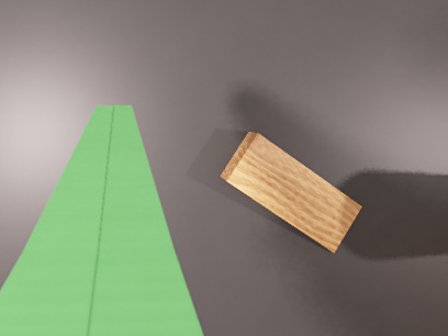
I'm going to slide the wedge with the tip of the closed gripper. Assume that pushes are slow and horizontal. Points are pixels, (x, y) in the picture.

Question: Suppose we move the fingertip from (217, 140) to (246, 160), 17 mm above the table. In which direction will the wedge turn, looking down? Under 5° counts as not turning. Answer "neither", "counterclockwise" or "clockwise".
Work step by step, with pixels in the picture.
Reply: In the picture, it goes mostly right.
The center of mass is at (279, 183). Projected to the push's height, it's at (283, 185).
The push's line passes through the center of mass.
Pushing right, through the center of mass, slides it with almost no turn.
Answer: neither
